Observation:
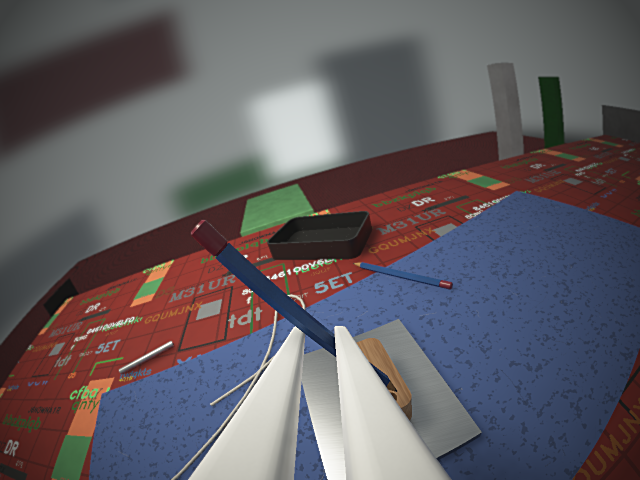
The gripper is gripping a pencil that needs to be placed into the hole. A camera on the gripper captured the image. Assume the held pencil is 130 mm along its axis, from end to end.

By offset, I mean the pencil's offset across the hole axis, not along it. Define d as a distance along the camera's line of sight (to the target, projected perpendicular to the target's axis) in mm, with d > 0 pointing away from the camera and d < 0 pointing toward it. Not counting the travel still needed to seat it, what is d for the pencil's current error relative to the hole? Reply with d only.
-3.9
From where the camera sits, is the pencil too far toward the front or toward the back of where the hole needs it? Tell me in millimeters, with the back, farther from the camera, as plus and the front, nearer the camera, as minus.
-3.9 mm
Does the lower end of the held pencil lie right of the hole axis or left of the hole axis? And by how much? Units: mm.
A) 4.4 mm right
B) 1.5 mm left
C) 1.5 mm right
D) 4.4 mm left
A
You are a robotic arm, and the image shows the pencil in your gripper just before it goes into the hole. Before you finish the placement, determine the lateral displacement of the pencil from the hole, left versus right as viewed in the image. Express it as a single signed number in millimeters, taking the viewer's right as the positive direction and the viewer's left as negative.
+4.4 mm
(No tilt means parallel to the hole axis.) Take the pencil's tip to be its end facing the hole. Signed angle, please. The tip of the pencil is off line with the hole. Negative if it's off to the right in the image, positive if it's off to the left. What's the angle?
-27°
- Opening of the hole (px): [390, 398]
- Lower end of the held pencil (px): [396, 391]
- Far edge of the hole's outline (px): [389, 392]
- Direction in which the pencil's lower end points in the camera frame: [0.67, 0.68, 0.31]
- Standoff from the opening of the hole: 13.3 mm
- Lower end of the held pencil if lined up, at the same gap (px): [388, 387]
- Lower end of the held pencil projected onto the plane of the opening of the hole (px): [398, 402]
